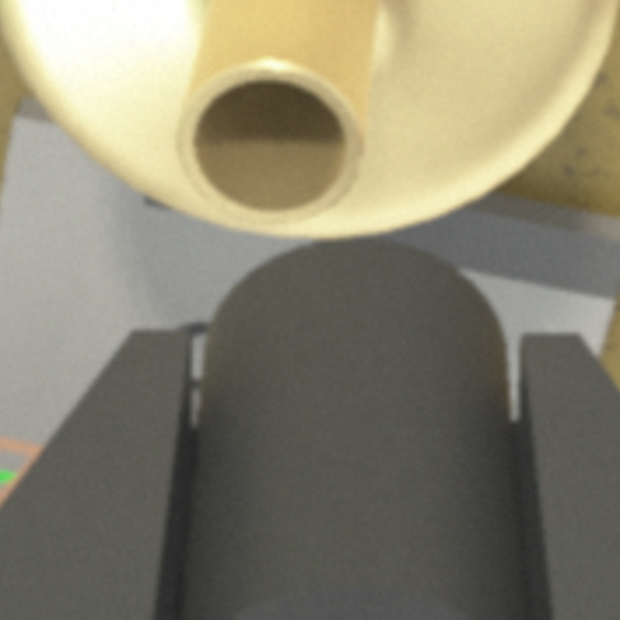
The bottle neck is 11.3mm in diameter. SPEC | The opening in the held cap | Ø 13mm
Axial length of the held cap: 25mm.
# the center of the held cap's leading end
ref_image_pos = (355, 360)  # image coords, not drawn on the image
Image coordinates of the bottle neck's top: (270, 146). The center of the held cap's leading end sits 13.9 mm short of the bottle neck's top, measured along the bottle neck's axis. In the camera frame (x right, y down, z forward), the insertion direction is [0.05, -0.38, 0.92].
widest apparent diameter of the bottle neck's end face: 188 px
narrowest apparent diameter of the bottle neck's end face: 161 px
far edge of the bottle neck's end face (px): (260, 225)
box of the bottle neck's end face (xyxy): [176, 63, 364, 226]
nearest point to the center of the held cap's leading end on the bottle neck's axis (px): (246, 283)
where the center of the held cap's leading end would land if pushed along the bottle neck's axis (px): (368, 217)

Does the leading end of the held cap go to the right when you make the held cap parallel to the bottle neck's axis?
yes

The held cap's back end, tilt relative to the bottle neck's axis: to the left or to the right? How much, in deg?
3° right

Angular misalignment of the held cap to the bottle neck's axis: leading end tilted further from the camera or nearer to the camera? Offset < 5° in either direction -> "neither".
neither

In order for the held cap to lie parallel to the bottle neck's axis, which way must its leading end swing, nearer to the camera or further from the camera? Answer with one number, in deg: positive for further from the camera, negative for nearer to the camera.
1

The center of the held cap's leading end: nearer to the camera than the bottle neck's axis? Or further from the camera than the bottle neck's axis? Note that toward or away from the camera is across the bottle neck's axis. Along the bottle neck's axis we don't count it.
further

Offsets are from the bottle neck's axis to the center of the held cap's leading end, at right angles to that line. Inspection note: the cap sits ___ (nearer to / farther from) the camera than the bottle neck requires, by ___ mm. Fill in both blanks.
Farther from, 4.1 mm
